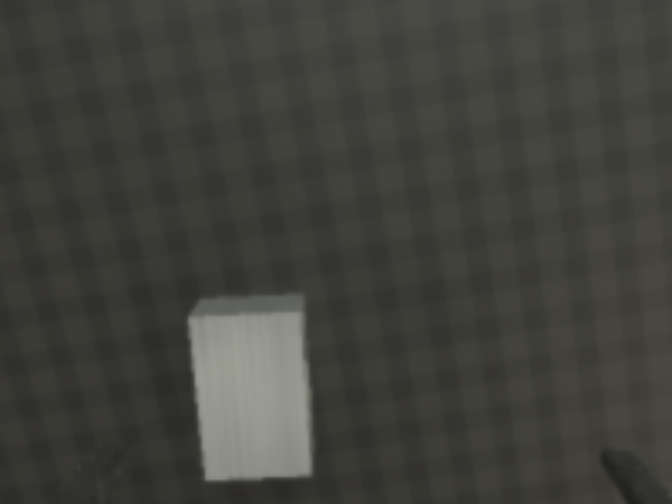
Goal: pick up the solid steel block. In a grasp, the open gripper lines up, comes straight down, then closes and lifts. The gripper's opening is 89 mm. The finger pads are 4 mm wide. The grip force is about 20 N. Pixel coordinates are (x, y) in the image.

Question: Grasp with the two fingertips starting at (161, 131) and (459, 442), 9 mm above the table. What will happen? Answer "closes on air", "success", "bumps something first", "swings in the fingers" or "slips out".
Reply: closes on air
